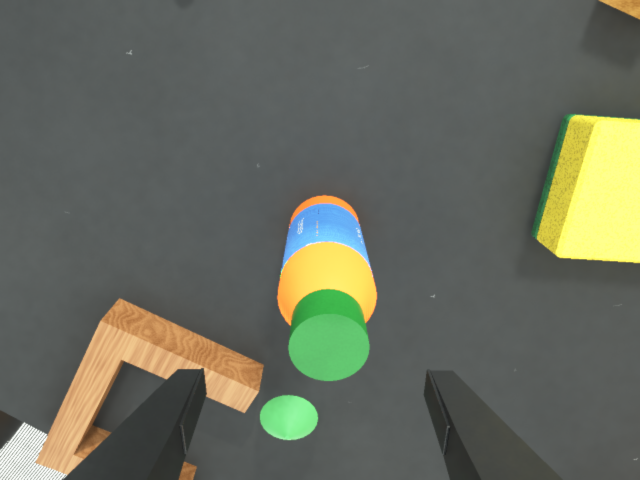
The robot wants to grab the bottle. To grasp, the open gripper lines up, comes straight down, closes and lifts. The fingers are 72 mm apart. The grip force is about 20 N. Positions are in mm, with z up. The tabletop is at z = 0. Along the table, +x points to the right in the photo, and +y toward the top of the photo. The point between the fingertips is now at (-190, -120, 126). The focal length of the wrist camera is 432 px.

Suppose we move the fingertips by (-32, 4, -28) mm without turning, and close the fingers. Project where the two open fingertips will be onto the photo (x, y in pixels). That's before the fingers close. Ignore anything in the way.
(140, 322) and (327, 323)

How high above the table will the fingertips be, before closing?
98 mm

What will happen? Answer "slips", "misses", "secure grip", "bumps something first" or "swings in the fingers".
bumps something first
